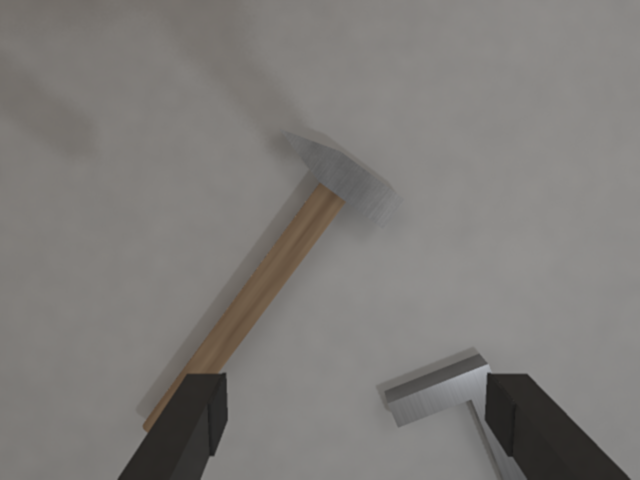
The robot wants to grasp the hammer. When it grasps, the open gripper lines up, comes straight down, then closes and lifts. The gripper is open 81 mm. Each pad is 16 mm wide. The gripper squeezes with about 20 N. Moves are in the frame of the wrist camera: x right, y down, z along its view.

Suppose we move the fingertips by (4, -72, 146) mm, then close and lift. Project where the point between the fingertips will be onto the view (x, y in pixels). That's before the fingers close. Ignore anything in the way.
(345, 203)

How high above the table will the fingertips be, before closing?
13 mm

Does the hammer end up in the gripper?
Yes

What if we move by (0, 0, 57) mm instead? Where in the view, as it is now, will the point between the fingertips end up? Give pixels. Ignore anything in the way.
(346, 353)

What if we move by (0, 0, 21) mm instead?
(351, 377)

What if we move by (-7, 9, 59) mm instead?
(329, 372)
